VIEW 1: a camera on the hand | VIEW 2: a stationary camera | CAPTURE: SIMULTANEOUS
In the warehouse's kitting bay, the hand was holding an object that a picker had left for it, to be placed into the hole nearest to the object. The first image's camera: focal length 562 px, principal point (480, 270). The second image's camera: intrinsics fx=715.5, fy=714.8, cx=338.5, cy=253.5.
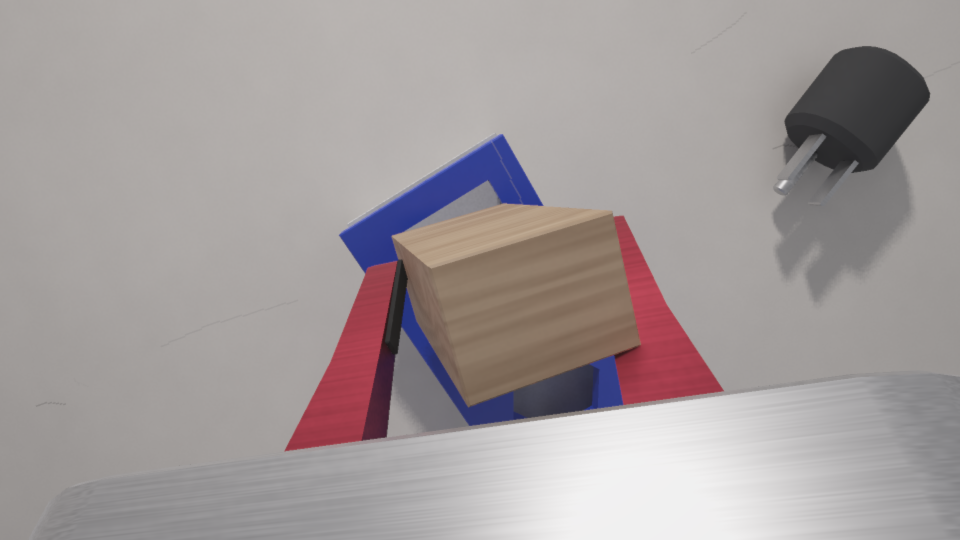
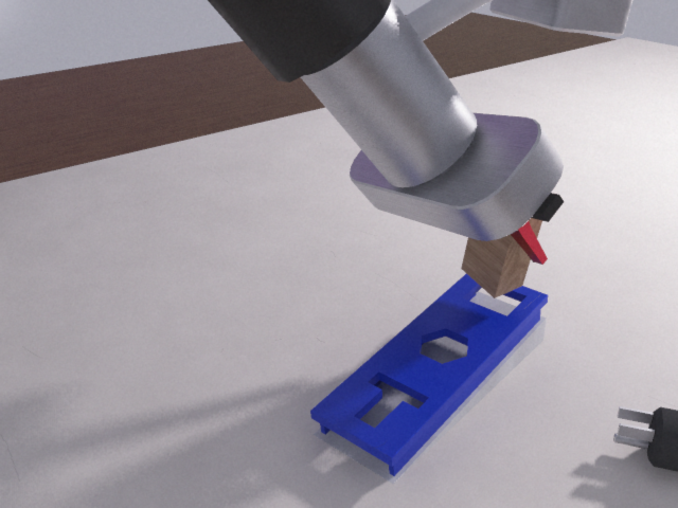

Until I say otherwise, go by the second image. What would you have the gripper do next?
Swing the object's rear end 9° left and 5° away from the camera, pivoting on its tip. Roll it 17° counterclockwise, as seen from its rear end. Shift the object 2.2 mm right and 0.5 mm towards the camera. Then slide it straight in.
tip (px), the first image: (460, 261)
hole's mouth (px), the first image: (463, 244)
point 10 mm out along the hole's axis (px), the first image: (465, 252)
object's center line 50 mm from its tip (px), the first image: (522, 297)
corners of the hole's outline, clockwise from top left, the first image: (393, 238), (488, 179), (530, 250), (438, 306)
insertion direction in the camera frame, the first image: [-0.09, -0.24, 0.97]
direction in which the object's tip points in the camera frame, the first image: [-0.24, -0.13, 0.96]
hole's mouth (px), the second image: (494, 297)
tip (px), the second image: (491, 277)
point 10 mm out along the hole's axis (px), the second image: (495, 283)
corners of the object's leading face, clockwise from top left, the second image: (460, 269), (488, 257), (522, 286), (494, 299)
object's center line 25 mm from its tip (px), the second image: (500, 244)
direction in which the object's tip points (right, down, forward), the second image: [-0.06, 0.76, 0.64]
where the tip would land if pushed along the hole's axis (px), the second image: (490, 296)
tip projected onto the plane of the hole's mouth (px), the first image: (457, 250)
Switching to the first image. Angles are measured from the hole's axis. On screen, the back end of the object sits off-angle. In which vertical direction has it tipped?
Up
